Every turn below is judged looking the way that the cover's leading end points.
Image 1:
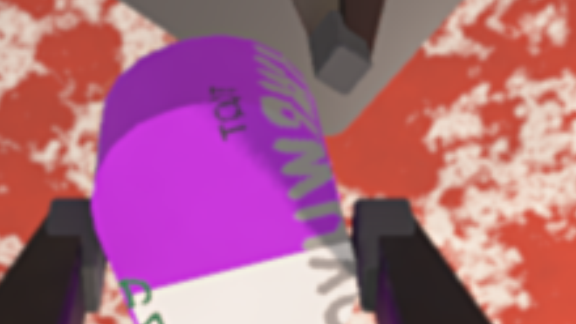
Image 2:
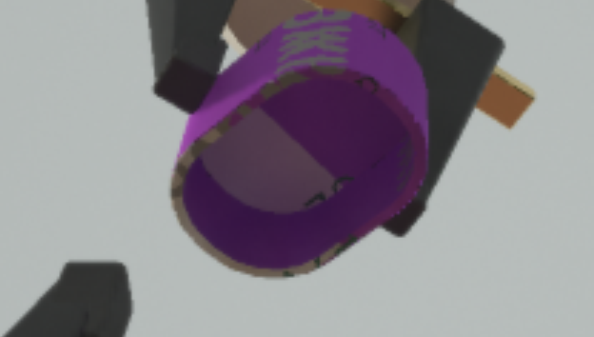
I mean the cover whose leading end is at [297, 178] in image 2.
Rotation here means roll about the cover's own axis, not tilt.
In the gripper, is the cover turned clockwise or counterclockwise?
counterclockwise
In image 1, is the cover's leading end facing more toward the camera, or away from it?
away
